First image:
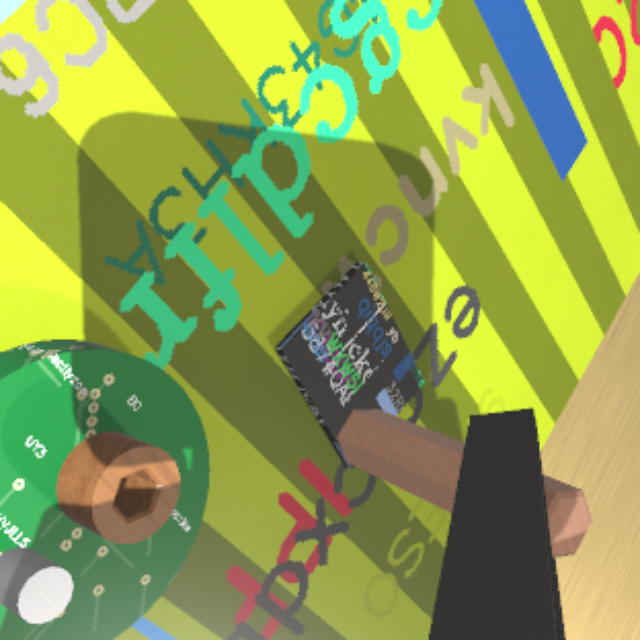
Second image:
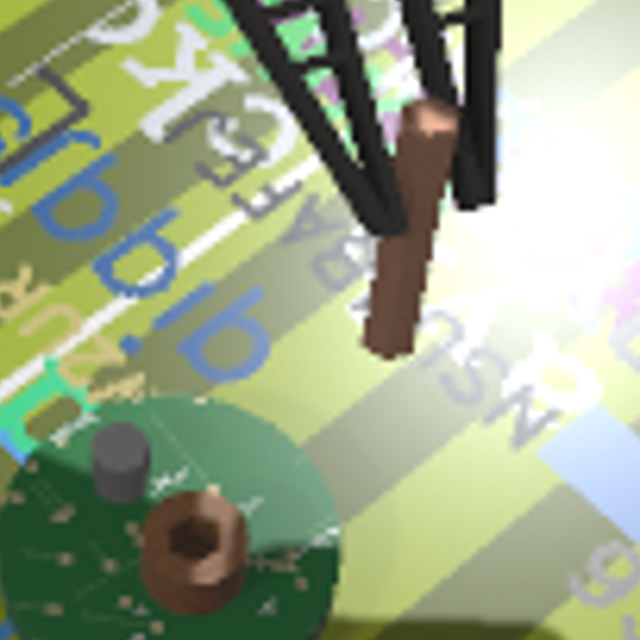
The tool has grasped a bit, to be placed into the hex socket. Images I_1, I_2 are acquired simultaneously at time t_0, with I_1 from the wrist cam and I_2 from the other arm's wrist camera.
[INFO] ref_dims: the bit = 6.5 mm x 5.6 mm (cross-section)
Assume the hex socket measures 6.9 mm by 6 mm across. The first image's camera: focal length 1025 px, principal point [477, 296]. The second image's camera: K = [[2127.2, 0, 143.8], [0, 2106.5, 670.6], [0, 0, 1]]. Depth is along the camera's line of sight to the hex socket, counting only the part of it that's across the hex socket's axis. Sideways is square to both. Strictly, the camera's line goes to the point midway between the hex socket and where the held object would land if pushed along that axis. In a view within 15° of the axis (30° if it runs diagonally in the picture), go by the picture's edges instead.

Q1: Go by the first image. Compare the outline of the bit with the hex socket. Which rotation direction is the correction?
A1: Counterclockwise
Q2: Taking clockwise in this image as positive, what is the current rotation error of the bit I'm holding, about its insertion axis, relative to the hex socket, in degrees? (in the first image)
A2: +15°
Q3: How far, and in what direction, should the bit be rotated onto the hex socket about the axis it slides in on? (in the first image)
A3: 15 degrees counterclockwise
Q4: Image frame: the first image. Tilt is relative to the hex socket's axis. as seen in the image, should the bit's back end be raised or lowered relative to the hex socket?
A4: it should be raised.
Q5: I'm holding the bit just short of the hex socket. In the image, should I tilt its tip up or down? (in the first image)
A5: Down
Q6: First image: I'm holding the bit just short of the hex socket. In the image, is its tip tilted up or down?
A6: Up
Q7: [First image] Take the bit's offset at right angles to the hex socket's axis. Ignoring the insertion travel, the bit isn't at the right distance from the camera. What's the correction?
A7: Move it farther from the camera.
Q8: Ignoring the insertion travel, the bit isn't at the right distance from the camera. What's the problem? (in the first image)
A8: It's too close to the camera.
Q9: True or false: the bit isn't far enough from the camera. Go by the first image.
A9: True
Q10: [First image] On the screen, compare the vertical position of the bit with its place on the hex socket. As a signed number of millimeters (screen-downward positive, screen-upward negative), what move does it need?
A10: +16.2 mm
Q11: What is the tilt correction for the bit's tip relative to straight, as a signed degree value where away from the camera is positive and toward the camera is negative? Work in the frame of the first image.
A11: -11°
